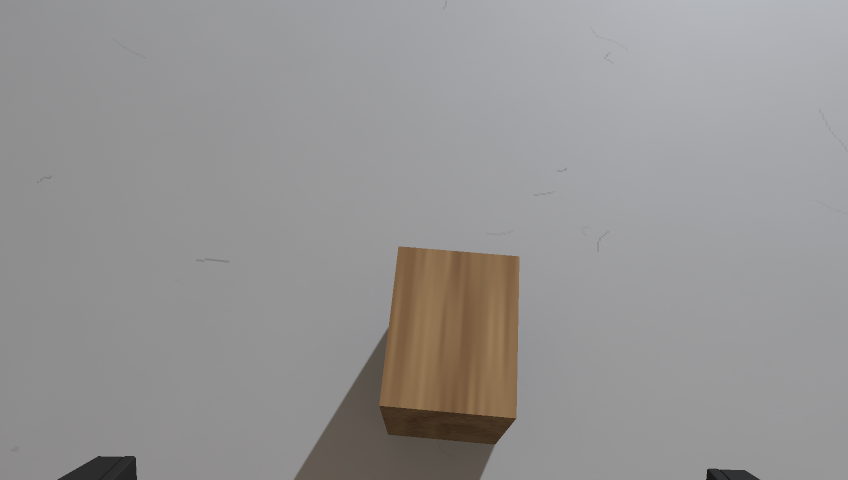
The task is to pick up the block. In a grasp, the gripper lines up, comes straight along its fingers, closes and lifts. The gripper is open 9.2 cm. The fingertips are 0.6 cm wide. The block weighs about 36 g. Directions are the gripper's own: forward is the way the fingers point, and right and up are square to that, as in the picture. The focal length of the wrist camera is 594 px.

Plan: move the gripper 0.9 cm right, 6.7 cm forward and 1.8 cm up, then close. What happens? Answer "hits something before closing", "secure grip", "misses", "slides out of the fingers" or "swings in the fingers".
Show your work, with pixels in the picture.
Open fingertips: [286, 277] and [626, 284]
Their height above the table: 3.9 cm
Way in: clear.
The fingers overlap it by 0.8 cm from their tips.
Width at the pads: 3.2 cm
Once gripped, the pads press on it about 5° from head-on.
Weight: about 36 g
Center of mass: [449, 351]
The pads can hold that.
Answer: secure grip
